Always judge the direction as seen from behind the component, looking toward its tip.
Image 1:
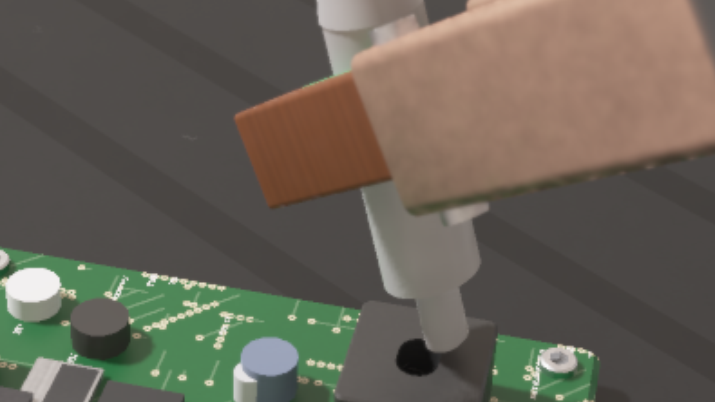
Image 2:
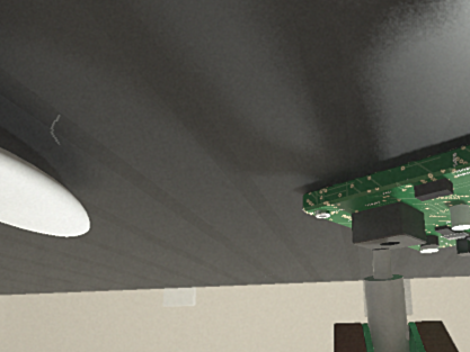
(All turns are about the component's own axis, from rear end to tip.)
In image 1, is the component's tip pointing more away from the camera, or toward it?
Away
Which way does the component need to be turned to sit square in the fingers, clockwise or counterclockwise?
Clockwise
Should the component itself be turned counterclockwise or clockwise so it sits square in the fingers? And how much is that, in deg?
Clockwise, 17 degrees
